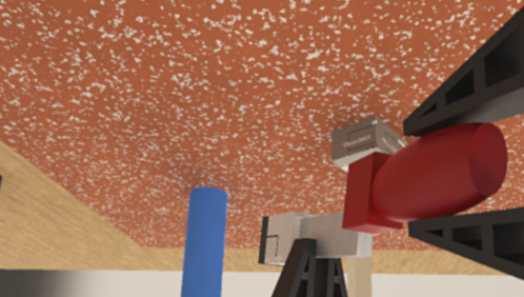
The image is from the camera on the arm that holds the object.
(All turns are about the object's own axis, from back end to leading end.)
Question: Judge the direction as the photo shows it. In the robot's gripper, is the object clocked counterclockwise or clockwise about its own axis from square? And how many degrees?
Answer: Clockwise, 10°
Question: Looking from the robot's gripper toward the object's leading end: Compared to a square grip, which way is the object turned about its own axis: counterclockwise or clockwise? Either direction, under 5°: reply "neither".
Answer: Clockwise
